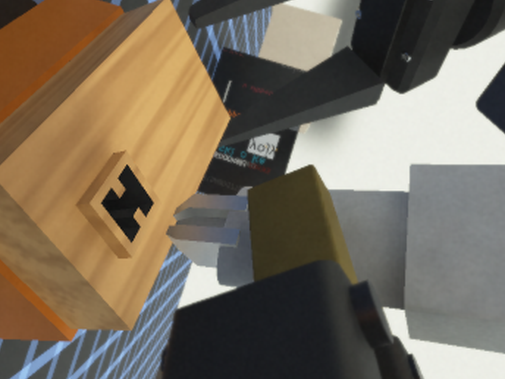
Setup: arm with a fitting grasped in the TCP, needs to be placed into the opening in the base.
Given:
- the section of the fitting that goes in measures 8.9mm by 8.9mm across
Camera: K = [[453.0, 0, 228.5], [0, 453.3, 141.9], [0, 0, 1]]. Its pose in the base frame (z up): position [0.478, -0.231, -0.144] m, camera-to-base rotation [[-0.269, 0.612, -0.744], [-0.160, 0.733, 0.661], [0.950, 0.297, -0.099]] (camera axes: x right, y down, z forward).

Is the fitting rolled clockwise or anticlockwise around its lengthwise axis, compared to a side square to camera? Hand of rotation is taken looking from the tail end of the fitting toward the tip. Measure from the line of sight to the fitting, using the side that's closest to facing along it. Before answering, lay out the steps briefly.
Across its tip, its midline runs from (172, 241) to (182, 216)
Square to the camera, that would run from (175, 243) to (178, 213)
So it's rolled about 29° clockwise
Answer: clockwise

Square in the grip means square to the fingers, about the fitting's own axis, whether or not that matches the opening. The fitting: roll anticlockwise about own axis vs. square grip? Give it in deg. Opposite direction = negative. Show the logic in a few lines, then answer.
Across its tip, its midline runs from (172, 241) to (182, 216)
Square in the fingers, that would run from (172, 241) to (182, 216)
So it's rolled about 0°
Answer: 0

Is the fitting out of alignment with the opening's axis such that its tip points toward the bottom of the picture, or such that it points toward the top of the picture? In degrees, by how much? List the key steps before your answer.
Tip at (177, 228)
30 mm back along its center line: (351, 242)
If it were straight, that would be at (346, 211)
The difference has a component of 32.1 px toward the bottom of the picture
At about 6.98 px/mm, that's 32.1 / 6.98 = 4.6 mm
Its tail end leans asin(4.6 / 30) = 9° that way, so its tip points toward the top of the picture
Answer: 9° up

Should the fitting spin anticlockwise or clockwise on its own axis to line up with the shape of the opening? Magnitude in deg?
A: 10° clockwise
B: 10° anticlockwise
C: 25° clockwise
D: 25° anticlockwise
A

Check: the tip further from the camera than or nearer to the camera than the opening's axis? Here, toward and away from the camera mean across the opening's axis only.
further

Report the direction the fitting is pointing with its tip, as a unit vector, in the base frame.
[-0.07, 0.44, -0.90]

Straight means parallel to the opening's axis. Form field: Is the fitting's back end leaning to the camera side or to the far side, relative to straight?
The back end leans 3° to the far side.

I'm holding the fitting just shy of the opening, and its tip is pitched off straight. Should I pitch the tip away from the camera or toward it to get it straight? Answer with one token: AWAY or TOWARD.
AWAY

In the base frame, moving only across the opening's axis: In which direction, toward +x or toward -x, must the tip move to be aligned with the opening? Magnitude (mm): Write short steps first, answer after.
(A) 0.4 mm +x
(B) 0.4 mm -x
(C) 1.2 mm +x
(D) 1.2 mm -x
Move toward the bottom of the picture ≈ -5.5 mm, along [0.67, 0.61, 0.42]
Move further from the camera ≈ -3.3 mm, along [-0.74, 0.55, 0.38]
x: -5.5 × 0.67 + -3.3 × -0.74 = -1.2 mm
Answer: D

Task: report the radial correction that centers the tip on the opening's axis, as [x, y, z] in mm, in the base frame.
[-1.3, -5.2, -3.6]
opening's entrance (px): (129, 202)
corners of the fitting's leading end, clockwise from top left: (176, 208), (187, 224), (178, 249), (165, 233)
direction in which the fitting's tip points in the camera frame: [-0.90, 0.02, 0.43]
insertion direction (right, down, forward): [-0.87, 0.17, 0.46]
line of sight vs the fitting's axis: 58°
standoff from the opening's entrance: 7.4 mm
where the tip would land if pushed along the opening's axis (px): (144, 232)
